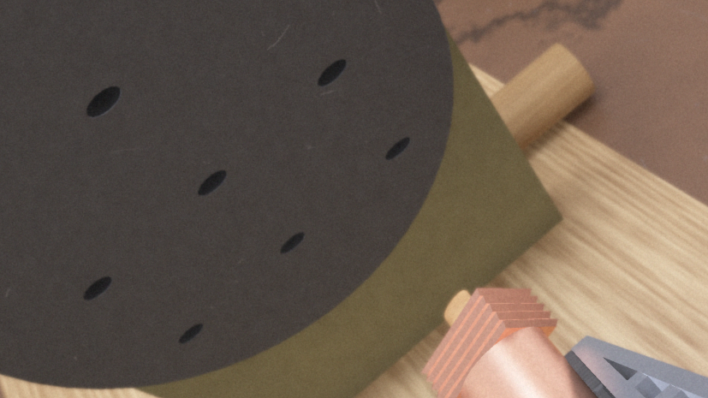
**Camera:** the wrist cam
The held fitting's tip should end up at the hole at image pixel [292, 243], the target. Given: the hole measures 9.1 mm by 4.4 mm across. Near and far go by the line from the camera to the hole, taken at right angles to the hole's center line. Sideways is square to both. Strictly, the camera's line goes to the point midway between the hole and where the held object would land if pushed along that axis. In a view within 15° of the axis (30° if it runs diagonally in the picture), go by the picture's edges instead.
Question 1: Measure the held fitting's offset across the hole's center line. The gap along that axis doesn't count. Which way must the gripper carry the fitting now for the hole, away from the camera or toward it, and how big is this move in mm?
Away from the camera, 23.5 mm.
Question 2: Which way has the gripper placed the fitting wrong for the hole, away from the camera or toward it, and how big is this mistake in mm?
Toward the camera, 23.5 mm.
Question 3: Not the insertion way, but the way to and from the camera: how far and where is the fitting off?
23.5 mm too close to the camera
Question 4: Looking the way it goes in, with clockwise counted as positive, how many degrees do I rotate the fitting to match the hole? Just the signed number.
+30
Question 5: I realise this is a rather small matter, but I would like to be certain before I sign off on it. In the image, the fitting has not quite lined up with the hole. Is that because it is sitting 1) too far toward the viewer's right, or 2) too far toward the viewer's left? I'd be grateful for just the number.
1
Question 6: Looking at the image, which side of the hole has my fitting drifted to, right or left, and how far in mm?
Right, 24.2 mm
